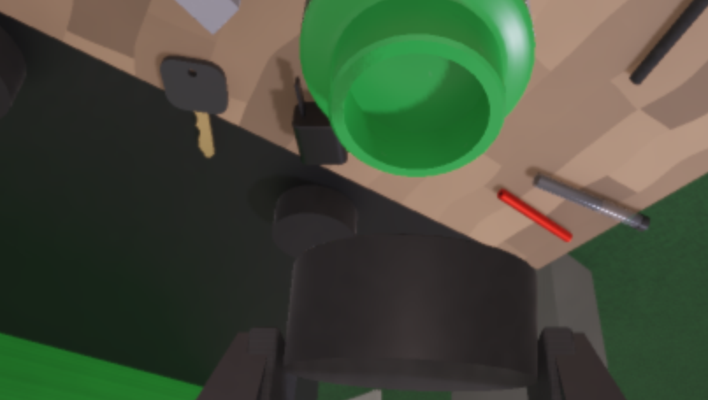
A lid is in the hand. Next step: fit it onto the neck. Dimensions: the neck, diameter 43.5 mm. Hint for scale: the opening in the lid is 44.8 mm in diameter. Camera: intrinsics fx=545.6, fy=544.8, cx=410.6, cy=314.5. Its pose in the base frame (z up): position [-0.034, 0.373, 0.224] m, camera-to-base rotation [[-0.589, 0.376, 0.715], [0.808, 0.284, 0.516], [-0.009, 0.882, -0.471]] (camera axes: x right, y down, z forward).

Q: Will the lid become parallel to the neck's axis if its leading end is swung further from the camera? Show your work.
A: If it were straight, the lid would be seen about 58° from end-on
It's seen about 73° from end-on
Its tail end leans 73 - 58 = 15° further from the camera, so its leading end points nearer to the camera
So: Yes
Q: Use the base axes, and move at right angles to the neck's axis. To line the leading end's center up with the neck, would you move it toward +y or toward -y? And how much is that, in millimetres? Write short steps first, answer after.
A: Move to the right ≈ 0.2 mm, along [-0.59, 0.81, 0.00]
Move further from the camera ≈ -0.3 mm, along [0.81, 0.59, 0.00]
y: 0.2 × 0.81 + -0.3 × 0.59 = 0.0 mm
So: 0.0 mm
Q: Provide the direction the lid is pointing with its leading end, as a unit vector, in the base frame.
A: [-0.23, -0.12, -0.97]
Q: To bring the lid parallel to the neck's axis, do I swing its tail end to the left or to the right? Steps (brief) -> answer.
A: Leading end at [414, 278]
20 mm back along its center line: [410, 375]
If it were straight, that would be at [414, 368]
The difference has a component of 4.2 px to the left
At about 5.19 px/mm, that's 4.2 / 5.19 = 0.8 mm
Its tail end leans asin(0.8 / 20) = 2° that way, so its leading end points to the right
So: Right
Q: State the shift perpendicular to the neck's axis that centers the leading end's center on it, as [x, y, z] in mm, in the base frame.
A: [-0.4, 0.0, 0.0]
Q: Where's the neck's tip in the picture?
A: [416, 118]
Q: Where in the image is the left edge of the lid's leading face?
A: [296, 273]
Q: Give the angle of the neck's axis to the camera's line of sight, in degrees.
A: 42
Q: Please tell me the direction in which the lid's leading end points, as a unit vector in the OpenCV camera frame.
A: [0.05, -0.97, 0.23]
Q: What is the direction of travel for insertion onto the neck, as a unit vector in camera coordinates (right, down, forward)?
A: [0.01, -0.88, 0.47]
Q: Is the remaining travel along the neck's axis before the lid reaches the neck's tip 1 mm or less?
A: No
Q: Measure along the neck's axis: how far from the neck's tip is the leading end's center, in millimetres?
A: 46.0 mm
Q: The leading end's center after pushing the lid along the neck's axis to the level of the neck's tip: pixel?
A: [415, 119]
